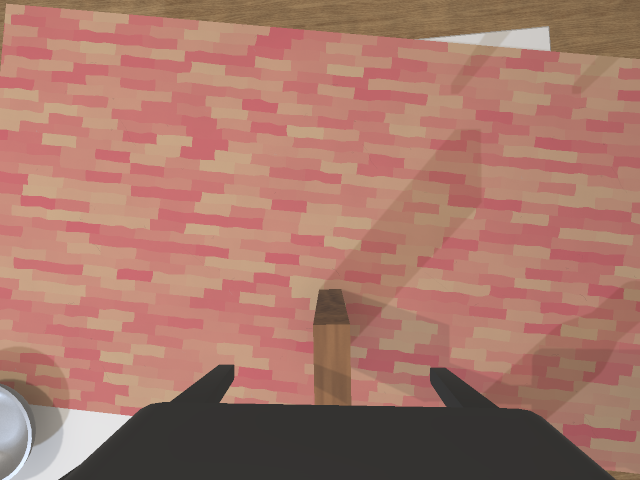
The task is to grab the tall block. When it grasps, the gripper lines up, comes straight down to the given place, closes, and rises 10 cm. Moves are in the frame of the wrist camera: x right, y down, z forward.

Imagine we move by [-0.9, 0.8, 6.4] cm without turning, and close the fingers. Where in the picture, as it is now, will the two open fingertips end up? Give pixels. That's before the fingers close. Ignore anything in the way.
[245, 343] and [379, 345]

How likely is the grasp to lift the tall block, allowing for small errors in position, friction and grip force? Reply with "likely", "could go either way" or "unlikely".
likely

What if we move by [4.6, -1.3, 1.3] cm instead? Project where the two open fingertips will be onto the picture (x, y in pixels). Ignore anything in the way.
[344, 331] and [524, 334]

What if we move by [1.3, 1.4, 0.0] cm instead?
[265, 407] and [461, 410]

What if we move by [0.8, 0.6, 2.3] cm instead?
[262, 364] and [430, 367]

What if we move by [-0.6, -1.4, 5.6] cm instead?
[247, 308] and [386, 310]
